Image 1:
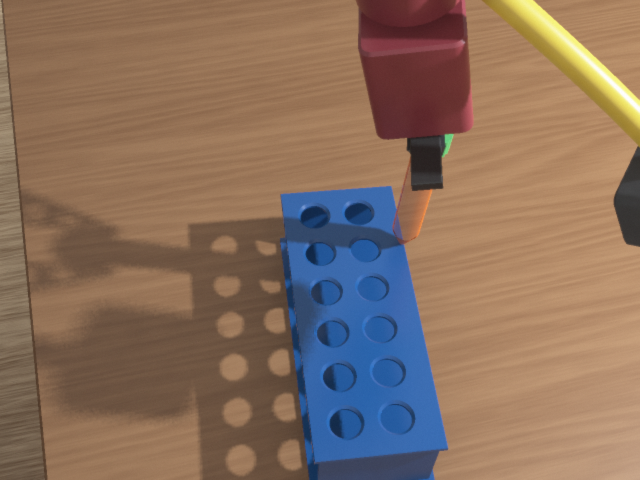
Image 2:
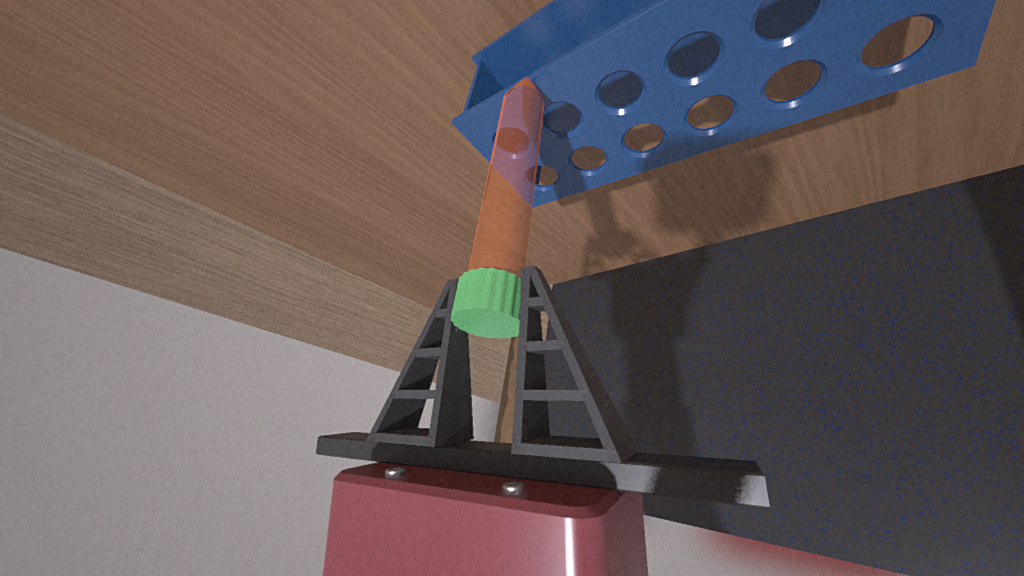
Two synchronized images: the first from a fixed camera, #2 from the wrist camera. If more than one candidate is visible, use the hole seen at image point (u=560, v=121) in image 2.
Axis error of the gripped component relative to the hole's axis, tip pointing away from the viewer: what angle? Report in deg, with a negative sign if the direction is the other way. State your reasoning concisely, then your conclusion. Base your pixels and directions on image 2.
Tip at (527, 82)
50 mm back along its center line: (514, 162)
If it were straight, that would be at (509, 167)
The difference has a component of 5.3 px toward the viewer
At about 1.86 px/mm, that's 5.3 / 1.86 = 2.8 mm
Its back end leans asin(2.8 / 50) = 3° that way, so its tip points away from the viewer
Answer: 3

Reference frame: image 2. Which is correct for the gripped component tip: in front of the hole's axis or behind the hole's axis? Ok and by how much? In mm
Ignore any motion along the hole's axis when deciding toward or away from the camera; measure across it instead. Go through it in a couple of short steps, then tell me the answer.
Image 2: tip at (527, 82), hole at (560, 121)
Image 1: tip at (402, 241), hole at (365, 248)
Let g be the gap along the axis, d the offset away from image 2's camera, and s the offset to the right in image 2
s ≈ -18.6 mm
In image 2 it looks -14.1 mm out along the axis: 0.65 g + 0.76 d + 0.05 s = -14.1
In image 1 it looks 23.7 mm across the axis (right is positive): -0.91 d - 0.42 s = 23.7
Solving: g = 0.2 mm, d = -17.5 mm
Answer: In front, 17.5 mm

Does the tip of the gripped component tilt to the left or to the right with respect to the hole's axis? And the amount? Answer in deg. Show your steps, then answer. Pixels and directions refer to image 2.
Tip at (527, 82)
50 mm back along its center line: (514, 162)
If it were straight, that would be at (509, 167)
The difference has a component of 4.5 px to the right
At about 2.59 px/mm, that's 4.5 / 2.59 = 1.7 mm
Its back end leans asin(1.7 / 50) = 2° that way, so its tip points to the left
Answer: Left, 2°
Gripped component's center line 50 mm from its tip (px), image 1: (414, 199)
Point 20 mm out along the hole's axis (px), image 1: (367, 230)
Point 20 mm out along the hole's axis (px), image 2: (556, 151)
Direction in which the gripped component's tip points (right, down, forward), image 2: [0.12, -0.87, 0.47]
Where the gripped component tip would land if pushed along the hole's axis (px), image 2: (527, 82)
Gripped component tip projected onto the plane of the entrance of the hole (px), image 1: (402, 242)
